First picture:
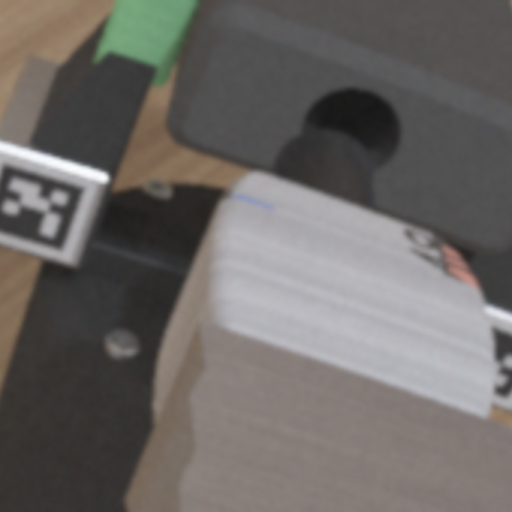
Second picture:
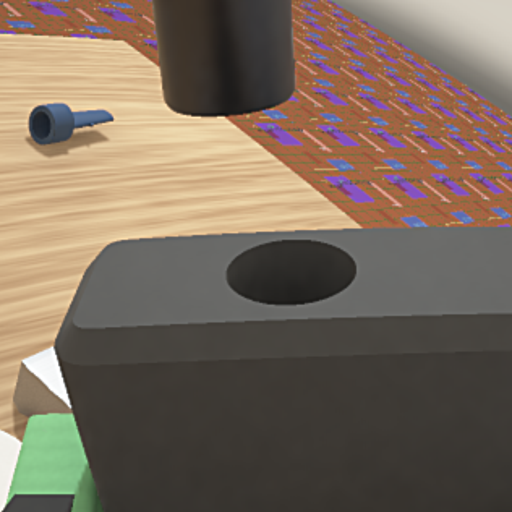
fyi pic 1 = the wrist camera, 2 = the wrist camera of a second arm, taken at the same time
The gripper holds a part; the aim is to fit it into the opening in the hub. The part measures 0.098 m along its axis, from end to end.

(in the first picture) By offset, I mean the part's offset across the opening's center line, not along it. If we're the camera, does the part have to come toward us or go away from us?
away from us
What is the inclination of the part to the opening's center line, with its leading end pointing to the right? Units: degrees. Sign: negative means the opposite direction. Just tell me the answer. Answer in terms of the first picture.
1
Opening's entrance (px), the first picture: (351, 132)
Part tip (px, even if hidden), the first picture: (322, 172)
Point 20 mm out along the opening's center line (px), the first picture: (356, 207)
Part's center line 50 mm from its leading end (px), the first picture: (322, 440)
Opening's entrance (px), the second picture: (291, 270)
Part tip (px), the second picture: (230, 96)
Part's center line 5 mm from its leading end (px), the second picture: (225, 39)
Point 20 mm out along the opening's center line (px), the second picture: (280, 55)
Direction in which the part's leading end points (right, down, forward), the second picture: [0.03, 0.77, 0.63]
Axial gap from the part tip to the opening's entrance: 16.4 mm
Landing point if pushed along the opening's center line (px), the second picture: (244, 266)
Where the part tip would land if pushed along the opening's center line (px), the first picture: (321, 113)
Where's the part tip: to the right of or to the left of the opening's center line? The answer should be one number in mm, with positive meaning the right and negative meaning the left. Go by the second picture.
-4.2
